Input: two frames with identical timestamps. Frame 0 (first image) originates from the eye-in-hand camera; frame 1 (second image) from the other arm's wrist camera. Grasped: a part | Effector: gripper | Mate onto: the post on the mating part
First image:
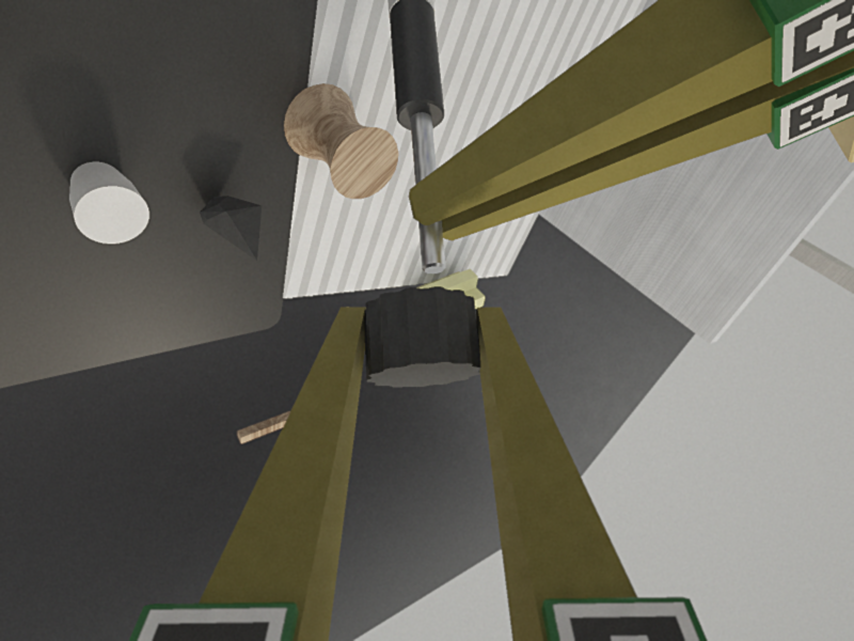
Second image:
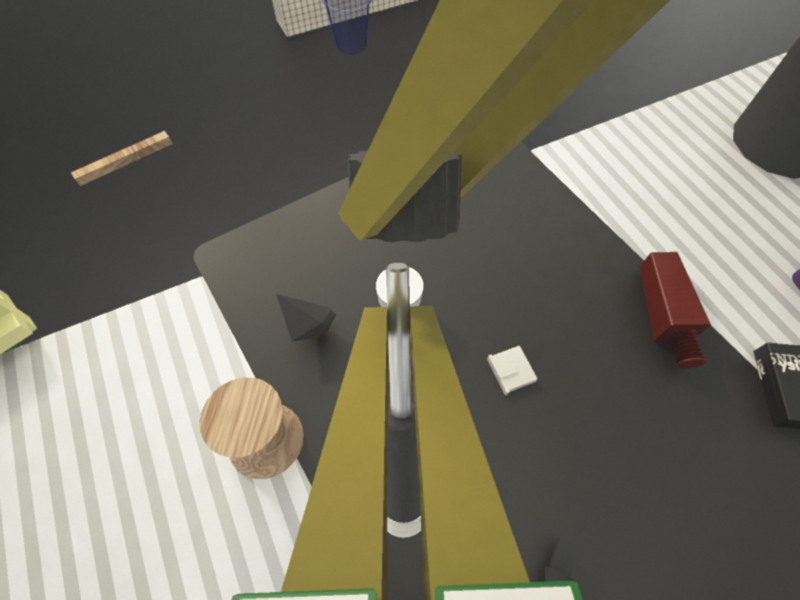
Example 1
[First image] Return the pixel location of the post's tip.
(434, 270)
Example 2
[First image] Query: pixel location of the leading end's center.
(419, 306)
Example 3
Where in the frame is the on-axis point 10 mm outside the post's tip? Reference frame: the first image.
(437, 308)
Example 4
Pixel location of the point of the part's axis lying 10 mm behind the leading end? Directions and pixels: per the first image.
(422, 346)
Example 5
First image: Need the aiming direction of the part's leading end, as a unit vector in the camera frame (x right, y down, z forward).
[-0.09, -0.95, 0.30]
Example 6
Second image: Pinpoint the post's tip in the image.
(397, 266)
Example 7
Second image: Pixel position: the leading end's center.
(405, 225)
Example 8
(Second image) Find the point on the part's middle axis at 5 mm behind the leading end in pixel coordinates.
(405, 206)
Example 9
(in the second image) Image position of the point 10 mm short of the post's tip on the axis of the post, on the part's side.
(396, 227)
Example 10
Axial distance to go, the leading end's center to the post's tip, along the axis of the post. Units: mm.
9.3 mm
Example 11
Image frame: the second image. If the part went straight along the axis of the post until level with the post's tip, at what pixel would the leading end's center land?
(406, 260)
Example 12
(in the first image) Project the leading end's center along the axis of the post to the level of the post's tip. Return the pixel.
(416, 271)
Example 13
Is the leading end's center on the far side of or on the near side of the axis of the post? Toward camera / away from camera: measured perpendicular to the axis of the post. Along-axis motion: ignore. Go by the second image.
Far side
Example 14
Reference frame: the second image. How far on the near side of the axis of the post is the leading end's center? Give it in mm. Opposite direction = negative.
-3.7
